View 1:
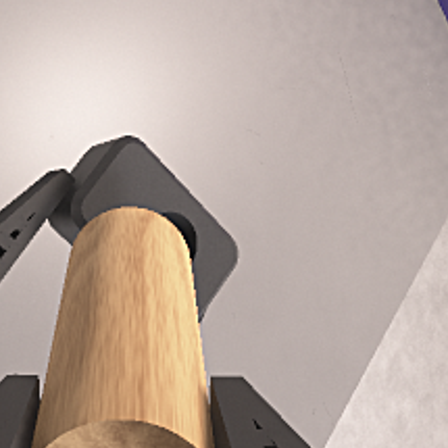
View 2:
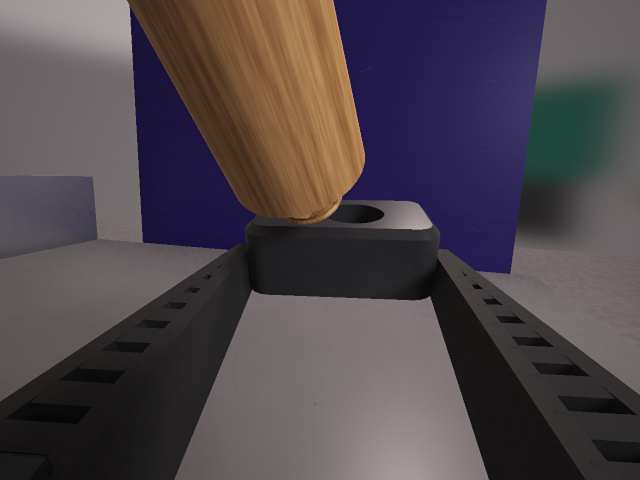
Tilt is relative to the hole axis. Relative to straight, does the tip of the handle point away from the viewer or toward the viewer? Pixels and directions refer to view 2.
away
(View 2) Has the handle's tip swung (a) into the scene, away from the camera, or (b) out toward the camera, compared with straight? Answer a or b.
a
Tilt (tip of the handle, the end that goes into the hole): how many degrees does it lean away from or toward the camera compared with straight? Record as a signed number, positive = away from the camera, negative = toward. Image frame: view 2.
30°
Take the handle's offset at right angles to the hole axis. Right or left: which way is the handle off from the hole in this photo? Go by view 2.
It's off to the left.
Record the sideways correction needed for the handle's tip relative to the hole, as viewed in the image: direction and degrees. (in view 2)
Left, 12°
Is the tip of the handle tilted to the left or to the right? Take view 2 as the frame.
The tip is tilted to the right.
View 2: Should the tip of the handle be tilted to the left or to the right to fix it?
The tip should be tilted to the left.
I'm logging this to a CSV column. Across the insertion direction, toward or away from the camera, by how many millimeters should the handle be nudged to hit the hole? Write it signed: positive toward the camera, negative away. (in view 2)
-12
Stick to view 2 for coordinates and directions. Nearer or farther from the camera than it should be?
nearer
